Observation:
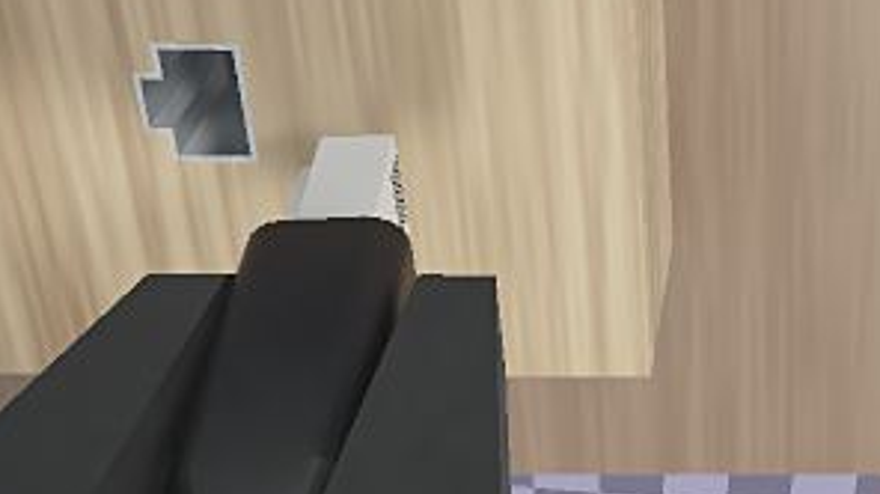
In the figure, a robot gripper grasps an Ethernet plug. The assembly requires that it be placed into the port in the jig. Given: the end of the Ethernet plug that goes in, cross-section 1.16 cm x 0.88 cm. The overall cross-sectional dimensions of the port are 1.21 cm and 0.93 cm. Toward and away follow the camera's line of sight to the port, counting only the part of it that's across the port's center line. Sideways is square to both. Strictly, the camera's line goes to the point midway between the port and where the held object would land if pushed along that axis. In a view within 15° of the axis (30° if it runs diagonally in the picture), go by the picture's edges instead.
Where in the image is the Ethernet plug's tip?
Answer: (366, 183)
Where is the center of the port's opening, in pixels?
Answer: (205, 103)
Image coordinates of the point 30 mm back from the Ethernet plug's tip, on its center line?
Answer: (307, 414)
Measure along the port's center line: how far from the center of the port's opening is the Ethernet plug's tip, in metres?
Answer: 0.007 m
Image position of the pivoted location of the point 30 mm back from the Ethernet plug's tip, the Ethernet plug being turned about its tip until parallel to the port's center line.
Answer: (268, 393)
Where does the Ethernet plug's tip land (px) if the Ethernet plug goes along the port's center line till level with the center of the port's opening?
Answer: (384, 144)
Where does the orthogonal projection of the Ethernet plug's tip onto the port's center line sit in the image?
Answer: (179, 142)
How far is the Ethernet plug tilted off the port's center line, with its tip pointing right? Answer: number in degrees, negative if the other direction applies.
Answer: -7
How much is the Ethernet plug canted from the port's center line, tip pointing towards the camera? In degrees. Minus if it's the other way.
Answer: 1
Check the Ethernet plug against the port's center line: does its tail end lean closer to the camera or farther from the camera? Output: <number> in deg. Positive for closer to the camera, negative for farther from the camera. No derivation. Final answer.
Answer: -1
